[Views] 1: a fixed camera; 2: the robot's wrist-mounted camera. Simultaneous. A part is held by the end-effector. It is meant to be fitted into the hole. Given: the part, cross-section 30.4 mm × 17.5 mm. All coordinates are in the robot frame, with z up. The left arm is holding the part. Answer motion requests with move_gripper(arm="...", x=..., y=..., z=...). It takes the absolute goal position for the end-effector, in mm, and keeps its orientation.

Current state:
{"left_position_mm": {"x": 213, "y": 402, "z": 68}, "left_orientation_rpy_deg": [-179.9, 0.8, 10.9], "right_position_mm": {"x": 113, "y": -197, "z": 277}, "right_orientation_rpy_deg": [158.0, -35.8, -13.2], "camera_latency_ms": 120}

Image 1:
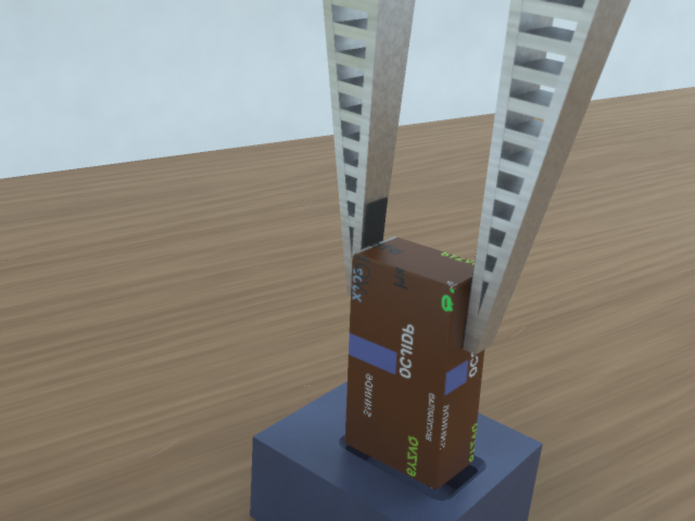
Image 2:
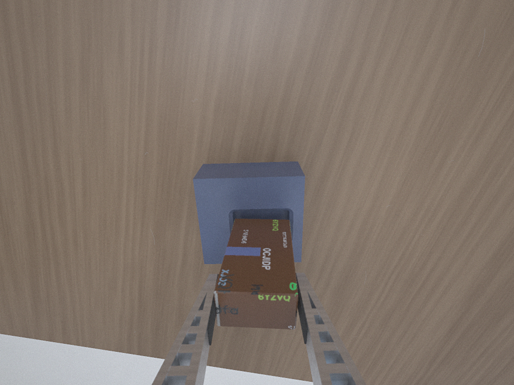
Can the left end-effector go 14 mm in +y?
move_gripper(arm="left", x=213, y=416, z=68)
